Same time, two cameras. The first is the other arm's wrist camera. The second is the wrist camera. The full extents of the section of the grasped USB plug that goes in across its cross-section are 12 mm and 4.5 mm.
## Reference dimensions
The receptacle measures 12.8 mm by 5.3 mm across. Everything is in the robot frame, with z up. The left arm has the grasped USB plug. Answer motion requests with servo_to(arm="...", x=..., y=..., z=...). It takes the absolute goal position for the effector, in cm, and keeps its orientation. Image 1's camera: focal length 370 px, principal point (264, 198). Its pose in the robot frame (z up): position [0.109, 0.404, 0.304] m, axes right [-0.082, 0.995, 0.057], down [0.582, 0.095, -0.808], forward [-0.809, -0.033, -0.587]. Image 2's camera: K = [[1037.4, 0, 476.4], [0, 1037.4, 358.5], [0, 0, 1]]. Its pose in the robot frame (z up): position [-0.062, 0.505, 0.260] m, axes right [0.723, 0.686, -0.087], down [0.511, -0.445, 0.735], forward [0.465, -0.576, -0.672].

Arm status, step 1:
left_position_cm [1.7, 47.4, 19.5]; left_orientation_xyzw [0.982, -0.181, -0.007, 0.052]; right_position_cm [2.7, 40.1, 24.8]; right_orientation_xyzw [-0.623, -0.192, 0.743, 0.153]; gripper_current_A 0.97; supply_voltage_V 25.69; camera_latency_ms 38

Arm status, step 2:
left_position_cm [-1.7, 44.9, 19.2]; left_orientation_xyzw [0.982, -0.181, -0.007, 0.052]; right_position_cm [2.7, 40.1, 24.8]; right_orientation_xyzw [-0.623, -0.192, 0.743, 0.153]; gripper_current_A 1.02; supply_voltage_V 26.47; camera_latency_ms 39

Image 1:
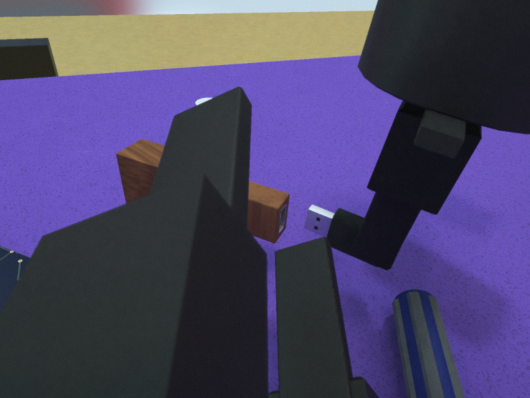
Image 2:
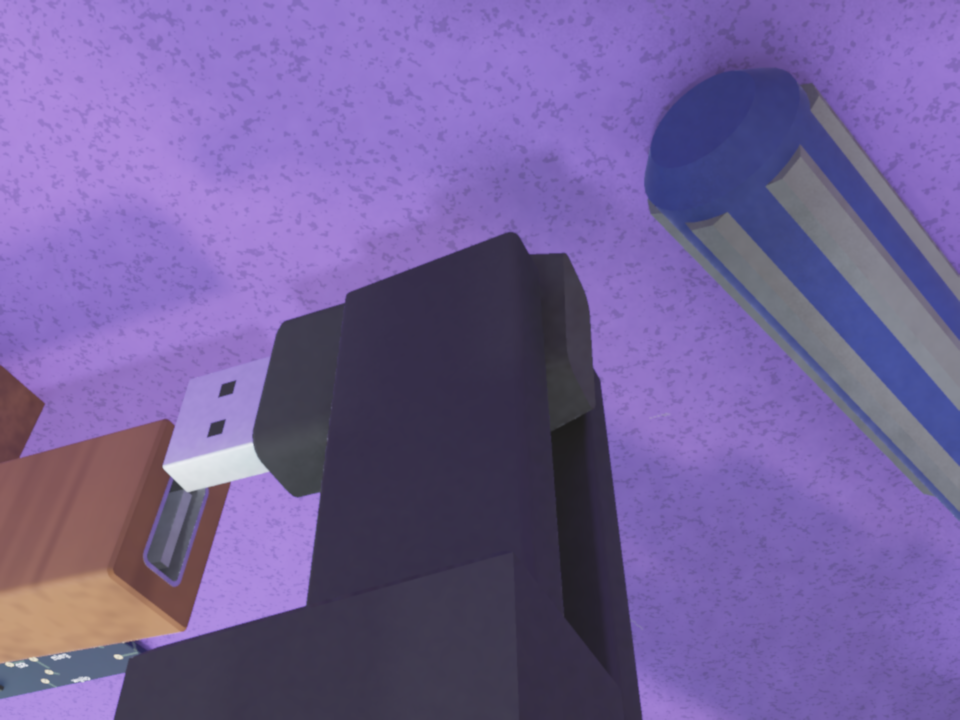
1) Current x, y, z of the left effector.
[-1.7, 44.9, 19.2]
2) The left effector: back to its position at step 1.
servo_to(arm="left", x=1.7, y=47.4, z=19.5)
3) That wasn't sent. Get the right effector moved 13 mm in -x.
servo_to(arm="right", x=1.4, y=40.1, z=24.8)
